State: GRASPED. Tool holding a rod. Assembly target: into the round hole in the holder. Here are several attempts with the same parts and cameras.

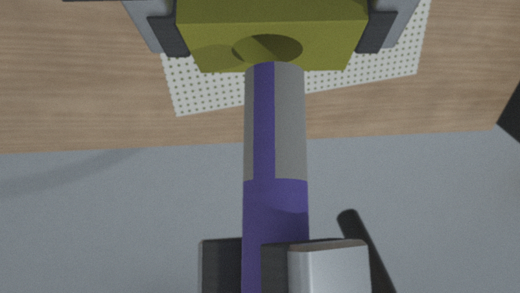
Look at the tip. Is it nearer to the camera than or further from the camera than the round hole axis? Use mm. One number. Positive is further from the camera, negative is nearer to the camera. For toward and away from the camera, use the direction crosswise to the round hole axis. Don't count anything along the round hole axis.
-6.0
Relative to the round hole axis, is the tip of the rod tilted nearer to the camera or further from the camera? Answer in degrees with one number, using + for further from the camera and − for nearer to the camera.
2
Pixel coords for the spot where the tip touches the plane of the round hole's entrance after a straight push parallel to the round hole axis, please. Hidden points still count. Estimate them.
(273, 43)

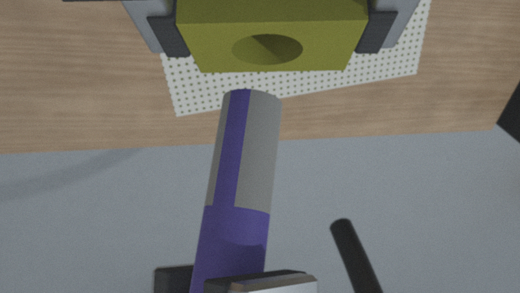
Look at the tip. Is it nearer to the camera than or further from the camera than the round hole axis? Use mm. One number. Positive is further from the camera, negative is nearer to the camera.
-4.0
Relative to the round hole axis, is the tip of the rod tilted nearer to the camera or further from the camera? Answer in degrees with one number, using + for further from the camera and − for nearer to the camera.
6
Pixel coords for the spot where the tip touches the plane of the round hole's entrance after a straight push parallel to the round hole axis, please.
(252, 45)

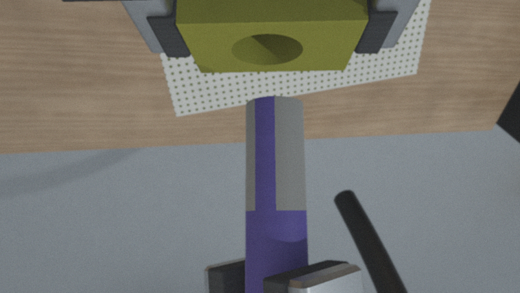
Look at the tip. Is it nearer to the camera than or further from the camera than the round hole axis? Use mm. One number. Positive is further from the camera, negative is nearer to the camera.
1.5
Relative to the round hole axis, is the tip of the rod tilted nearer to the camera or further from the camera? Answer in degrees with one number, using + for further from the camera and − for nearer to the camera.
0
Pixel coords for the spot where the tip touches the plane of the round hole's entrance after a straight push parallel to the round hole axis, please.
(273, 52)

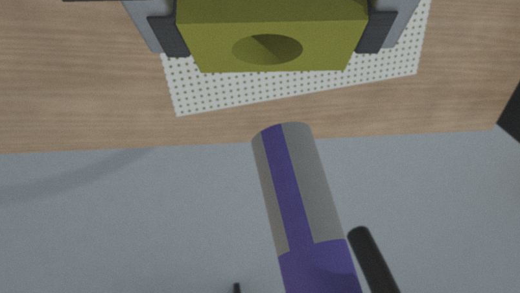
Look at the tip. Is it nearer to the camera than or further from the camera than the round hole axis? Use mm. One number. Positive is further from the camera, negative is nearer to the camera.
-4.3
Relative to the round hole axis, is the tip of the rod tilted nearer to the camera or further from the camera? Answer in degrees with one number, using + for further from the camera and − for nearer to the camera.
13
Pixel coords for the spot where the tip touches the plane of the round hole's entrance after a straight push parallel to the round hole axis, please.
(279, 45)

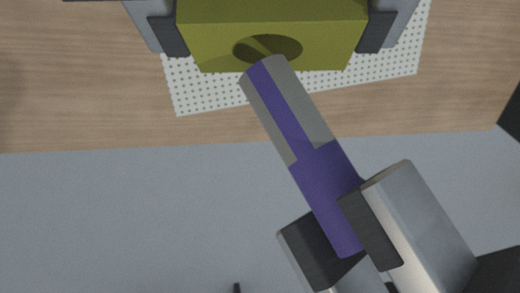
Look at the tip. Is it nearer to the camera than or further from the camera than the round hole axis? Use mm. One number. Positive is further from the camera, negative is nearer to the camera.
6.4
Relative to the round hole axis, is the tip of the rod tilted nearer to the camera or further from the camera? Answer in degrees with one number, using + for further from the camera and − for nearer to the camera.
1
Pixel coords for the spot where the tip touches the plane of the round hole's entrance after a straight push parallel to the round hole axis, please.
(261, 58)

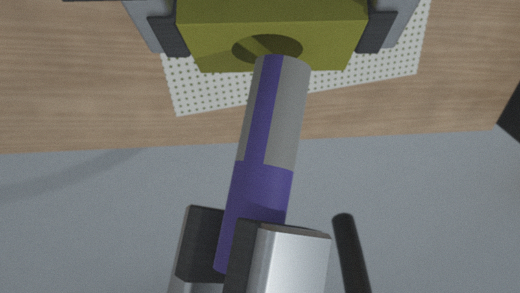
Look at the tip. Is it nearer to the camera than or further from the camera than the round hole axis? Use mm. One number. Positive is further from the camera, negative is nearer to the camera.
-0.3
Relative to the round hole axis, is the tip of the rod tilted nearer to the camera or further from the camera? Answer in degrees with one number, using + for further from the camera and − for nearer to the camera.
-2
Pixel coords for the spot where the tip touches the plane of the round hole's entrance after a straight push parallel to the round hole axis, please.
(282, 50)

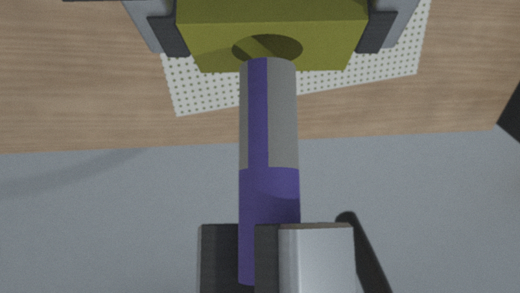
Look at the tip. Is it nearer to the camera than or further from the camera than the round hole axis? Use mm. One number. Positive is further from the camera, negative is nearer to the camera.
0.0
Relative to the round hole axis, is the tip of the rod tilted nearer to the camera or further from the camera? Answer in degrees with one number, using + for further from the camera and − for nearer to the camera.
0
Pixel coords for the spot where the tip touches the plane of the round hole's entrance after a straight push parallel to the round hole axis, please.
(267, 50)

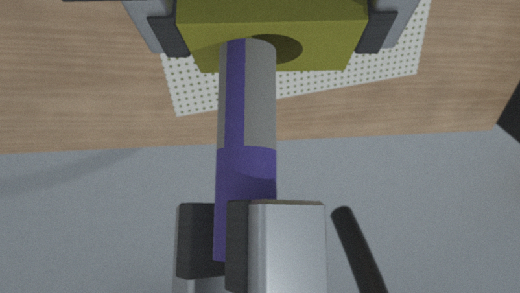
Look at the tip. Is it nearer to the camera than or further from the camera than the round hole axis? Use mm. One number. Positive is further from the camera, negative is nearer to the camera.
-0.5
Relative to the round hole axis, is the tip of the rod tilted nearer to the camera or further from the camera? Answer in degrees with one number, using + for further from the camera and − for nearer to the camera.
0
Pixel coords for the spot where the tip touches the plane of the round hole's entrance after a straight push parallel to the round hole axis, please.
(247, 50)
